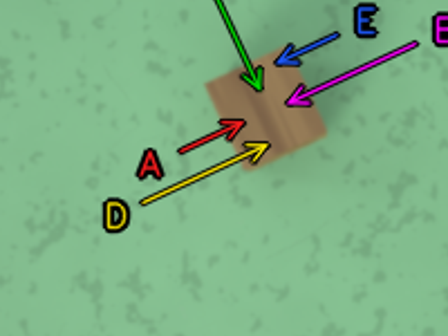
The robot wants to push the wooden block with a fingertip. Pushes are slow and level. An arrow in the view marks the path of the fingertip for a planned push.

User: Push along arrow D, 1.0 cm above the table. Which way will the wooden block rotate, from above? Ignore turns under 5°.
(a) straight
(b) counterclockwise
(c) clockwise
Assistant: b
